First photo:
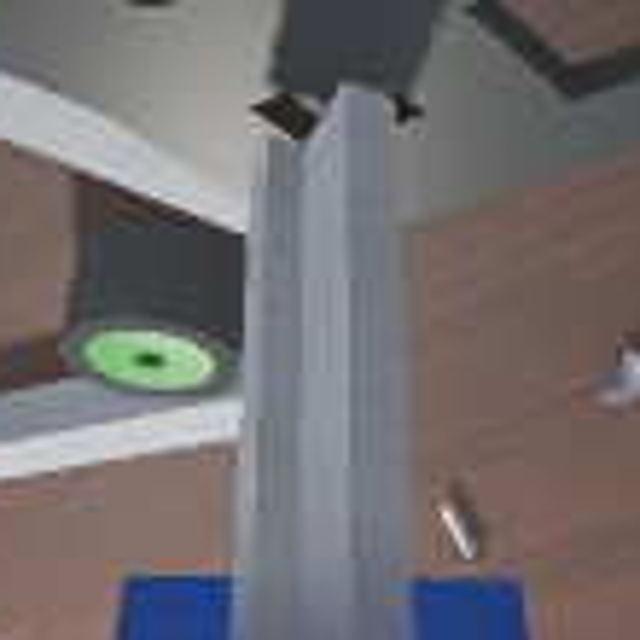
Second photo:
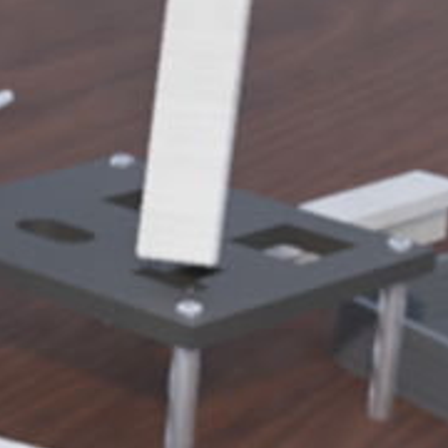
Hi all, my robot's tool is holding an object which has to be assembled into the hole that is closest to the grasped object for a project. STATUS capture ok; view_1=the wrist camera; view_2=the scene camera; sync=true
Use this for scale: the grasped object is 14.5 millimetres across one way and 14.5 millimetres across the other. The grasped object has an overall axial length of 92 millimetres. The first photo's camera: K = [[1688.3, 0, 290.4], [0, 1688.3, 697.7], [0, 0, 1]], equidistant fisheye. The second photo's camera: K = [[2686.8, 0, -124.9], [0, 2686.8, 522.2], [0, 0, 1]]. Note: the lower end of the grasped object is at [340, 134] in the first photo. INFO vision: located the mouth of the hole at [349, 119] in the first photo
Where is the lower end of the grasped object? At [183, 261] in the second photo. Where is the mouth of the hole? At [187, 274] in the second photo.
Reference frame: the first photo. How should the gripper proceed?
Tilt the object's tail end 4.5 degrees to the left and 17.6 degrees away from the viewer, pivoting on its tip. Roll it 24.7 degrees clockwise, as seen from its tail end. Shift the object 0.9 mm to the right. Then slide it straight in.
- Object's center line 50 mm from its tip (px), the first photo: [342, 491]
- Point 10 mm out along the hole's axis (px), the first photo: [340, 196]
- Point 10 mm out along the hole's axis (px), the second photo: [191, 224]
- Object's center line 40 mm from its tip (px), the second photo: [209, 52]
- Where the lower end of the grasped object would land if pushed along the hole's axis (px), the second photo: [182, 273]
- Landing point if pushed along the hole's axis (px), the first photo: [342, 116]

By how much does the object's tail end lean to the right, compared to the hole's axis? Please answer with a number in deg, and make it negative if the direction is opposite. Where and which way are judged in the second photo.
2.6

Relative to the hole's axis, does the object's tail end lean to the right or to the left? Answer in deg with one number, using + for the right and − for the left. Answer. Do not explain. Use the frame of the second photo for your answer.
2.6
